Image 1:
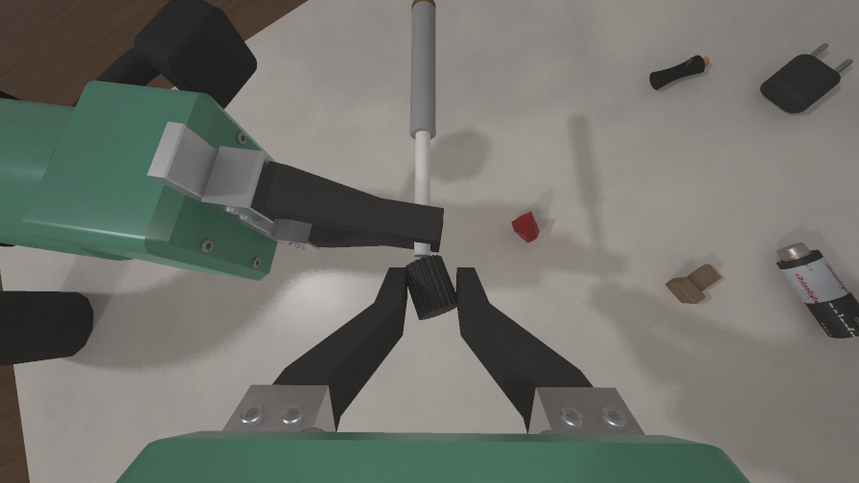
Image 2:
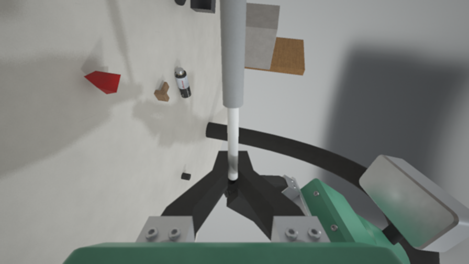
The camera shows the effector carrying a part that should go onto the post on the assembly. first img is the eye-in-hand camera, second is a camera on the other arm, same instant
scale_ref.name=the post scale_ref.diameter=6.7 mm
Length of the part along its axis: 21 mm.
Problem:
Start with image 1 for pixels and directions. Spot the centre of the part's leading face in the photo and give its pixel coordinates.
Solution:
(422, 264)
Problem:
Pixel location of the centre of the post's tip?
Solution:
(422, 255)
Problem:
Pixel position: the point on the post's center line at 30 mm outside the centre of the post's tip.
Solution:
(421, 332)
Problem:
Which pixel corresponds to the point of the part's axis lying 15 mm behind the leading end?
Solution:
(434, 298)
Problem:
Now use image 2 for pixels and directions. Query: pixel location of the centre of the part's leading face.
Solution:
(231, 179)
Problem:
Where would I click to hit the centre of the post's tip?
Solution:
(232, 176)
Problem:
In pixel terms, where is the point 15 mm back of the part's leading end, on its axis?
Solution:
(233, 188)
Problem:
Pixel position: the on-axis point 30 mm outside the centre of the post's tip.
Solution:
(232, 204)
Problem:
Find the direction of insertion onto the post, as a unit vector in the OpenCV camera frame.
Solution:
[0.00, -0.87, -0.50]
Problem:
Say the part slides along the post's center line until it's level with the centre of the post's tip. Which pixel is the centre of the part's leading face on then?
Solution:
(231, 176)
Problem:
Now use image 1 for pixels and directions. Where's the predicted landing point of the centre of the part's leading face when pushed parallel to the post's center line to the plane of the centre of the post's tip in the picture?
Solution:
(422, 256)
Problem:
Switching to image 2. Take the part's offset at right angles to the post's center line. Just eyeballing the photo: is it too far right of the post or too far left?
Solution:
It's too far left.
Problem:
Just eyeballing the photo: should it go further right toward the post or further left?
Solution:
It should go further right.
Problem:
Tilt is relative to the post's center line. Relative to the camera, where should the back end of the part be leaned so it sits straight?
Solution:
Toward the camera
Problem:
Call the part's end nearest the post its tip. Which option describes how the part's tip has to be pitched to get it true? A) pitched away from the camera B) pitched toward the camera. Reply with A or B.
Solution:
A
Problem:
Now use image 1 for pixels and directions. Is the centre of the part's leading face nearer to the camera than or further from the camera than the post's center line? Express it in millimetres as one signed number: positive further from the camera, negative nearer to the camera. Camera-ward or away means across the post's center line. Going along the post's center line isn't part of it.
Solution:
1.2
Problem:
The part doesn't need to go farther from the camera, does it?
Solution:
No, it doesn't.
